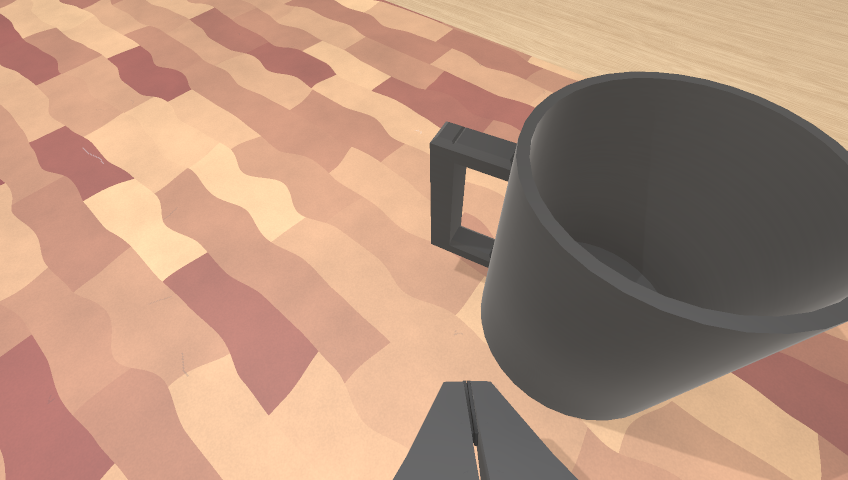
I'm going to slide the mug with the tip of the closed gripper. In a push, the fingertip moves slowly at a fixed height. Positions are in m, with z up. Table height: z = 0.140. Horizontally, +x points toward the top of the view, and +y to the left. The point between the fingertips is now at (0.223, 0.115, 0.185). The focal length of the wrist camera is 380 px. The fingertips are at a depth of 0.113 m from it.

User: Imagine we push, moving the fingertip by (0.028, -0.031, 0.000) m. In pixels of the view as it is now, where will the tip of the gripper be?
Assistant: (552, 300)

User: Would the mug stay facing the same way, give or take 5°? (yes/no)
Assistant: yes
